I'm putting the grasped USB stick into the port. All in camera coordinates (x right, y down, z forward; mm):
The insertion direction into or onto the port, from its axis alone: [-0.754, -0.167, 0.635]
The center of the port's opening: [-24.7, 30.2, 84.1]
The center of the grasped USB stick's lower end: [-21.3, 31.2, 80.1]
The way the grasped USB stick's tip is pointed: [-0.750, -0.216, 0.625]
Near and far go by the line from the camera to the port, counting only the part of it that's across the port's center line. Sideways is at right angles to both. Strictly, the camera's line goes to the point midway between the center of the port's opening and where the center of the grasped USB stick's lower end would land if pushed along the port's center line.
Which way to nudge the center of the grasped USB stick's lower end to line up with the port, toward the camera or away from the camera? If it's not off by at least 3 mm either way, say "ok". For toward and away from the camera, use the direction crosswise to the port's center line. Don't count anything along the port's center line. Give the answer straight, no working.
ok

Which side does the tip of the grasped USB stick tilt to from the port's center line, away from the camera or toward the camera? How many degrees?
2° toward

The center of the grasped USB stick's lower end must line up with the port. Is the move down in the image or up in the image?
up

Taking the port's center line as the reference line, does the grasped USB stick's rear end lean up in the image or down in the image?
down
